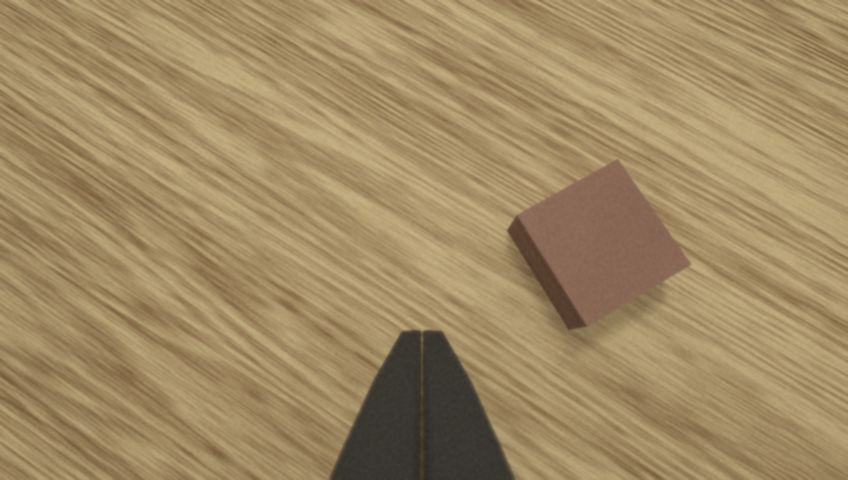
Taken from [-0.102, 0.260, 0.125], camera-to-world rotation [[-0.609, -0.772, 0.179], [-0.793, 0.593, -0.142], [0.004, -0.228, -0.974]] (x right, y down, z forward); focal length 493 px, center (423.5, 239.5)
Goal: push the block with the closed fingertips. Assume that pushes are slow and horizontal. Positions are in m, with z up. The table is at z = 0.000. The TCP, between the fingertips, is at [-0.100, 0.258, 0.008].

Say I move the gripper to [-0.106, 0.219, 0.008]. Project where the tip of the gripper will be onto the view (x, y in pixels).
[565, 260]

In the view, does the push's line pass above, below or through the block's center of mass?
Through it

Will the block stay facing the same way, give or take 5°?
Yes.
